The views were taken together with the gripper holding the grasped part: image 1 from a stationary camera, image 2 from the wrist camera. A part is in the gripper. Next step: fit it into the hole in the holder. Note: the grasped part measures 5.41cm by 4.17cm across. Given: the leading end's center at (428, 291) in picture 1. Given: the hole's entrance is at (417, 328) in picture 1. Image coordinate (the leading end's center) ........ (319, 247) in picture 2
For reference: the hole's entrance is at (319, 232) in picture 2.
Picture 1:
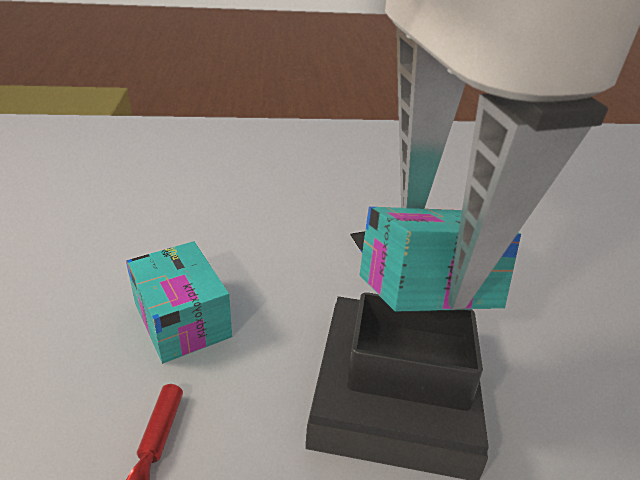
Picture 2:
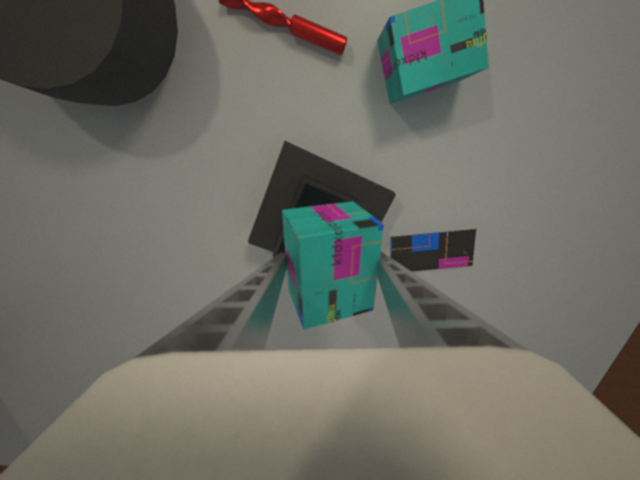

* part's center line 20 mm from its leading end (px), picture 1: (436, 250)
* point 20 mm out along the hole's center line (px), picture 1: (423, 296)
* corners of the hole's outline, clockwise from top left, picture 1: (365, 294), (470, 310), (478, 369), (356, 349)
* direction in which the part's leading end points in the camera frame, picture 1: [-0.10, 0.96, 0.27]
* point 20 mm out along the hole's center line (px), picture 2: (322, 243)
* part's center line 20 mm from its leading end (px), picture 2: (331, 264)
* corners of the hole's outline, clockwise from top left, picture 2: (305, 183), (364, 208), (330, 275), (275, 256)
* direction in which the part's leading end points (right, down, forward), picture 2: [-0.37, -0.44, 0.82]
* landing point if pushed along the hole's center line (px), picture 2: (316, 233)
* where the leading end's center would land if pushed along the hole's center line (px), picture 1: (420, 331)
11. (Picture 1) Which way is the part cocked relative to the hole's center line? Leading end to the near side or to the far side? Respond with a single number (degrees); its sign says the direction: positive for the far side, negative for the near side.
-15.2
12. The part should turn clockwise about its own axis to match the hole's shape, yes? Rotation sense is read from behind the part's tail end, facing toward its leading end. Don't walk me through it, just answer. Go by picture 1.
yes
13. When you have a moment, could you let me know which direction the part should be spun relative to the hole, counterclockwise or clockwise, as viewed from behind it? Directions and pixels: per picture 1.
Clockwise
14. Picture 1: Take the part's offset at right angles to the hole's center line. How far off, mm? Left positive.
-1.7 mm
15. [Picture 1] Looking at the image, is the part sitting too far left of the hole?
No
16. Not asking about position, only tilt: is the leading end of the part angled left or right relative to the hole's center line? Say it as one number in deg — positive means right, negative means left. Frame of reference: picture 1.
2.3
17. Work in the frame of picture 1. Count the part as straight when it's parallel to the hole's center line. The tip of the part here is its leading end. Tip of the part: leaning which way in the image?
Right
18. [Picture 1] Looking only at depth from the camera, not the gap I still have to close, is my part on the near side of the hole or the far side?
It's on the near side.
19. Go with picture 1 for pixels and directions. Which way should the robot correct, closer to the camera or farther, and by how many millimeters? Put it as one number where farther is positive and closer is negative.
+1.5 mm
